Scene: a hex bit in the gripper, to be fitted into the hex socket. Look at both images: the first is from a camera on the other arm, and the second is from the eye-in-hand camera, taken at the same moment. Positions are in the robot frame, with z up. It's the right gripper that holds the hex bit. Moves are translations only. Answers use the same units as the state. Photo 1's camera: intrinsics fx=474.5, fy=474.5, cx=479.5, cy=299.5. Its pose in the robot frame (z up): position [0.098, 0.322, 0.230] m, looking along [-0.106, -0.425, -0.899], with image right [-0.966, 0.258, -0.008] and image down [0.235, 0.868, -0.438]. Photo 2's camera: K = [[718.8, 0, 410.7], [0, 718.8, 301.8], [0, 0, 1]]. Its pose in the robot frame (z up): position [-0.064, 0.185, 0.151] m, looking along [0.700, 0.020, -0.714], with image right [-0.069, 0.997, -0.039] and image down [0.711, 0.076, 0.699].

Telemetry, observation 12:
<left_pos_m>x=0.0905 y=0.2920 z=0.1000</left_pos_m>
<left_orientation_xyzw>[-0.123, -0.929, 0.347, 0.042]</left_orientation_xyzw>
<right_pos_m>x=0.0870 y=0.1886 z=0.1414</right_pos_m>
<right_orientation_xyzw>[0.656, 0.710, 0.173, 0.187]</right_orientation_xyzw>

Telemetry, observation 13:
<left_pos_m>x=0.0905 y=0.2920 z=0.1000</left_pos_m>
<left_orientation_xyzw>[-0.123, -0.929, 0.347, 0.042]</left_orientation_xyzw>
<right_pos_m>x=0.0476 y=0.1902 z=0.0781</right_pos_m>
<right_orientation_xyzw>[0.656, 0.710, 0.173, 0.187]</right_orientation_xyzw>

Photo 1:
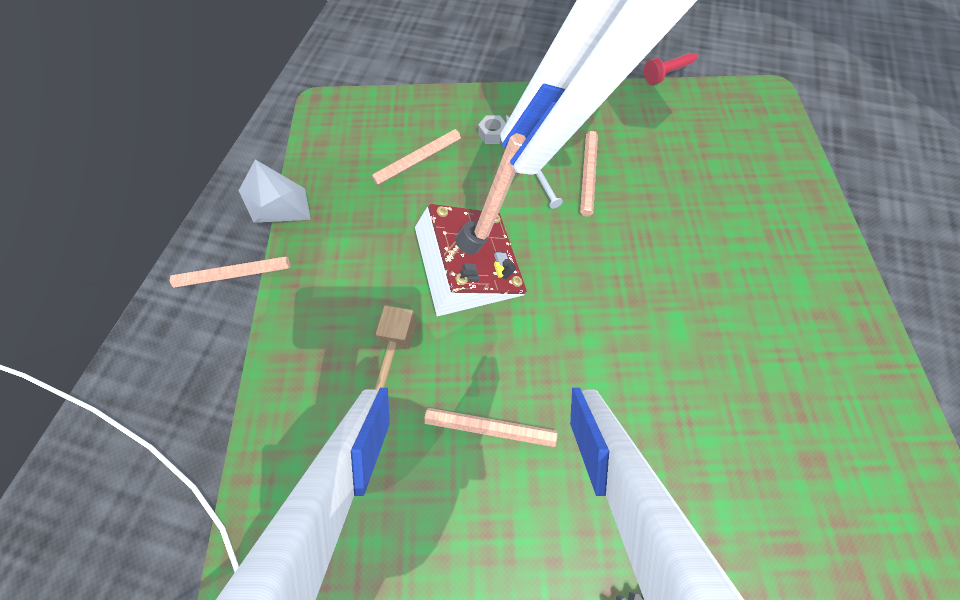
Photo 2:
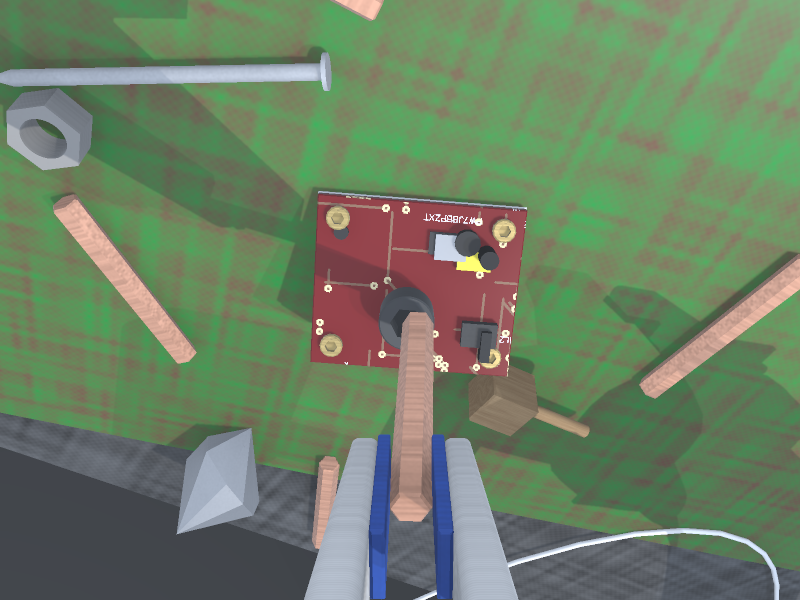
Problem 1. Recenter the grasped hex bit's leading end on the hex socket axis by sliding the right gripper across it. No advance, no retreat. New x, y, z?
x=0.0485 y=0.1874 z=0.0786
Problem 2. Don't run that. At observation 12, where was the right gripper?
x=0.0870 y=0.1886 z=0.1414
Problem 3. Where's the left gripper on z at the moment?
0.1000
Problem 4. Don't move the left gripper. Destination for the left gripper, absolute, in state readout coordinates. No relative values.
x=0.0905 y=0.2920 z=0.1000
